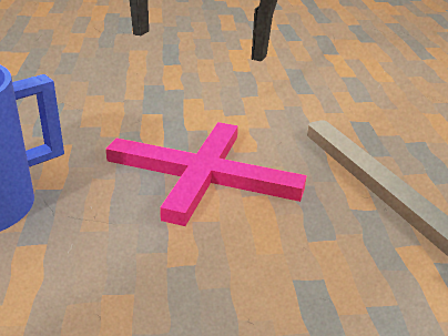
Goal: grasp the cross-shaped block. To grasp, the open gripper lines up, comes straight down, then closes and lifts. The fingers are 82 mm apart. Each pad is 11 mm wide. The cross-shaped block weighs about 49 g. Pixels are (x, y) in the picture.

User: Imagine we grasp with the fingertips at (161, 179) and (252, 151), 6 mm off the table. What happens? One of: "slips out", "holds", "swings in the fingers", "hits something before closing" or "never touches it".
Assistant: holds
